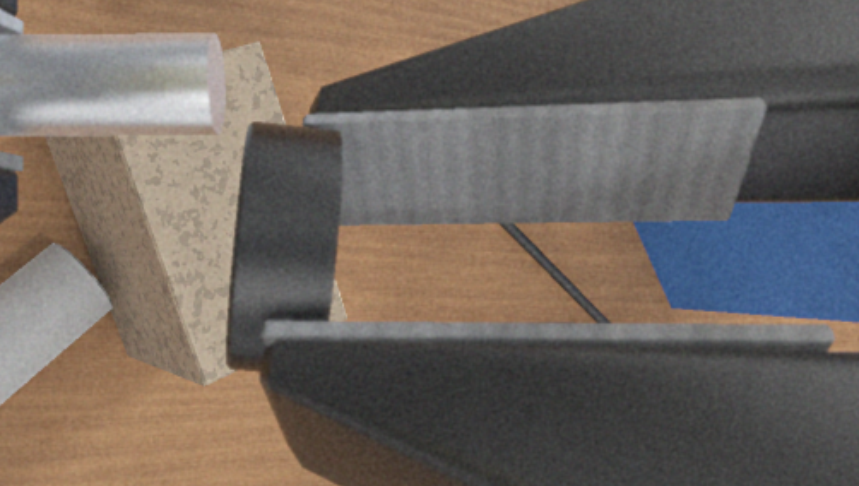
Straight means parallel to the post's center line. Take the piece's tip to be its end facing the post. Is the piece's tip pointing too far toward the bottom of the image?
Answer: No

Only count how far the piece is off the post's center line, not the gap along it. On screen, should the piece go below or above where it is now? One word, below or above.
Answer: above

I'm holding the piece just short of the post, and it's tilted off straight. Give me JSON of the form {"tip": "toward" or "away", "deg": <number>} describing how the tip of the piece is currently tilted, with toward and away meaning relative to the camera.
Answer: {"tip": "toward", "deg": 6}
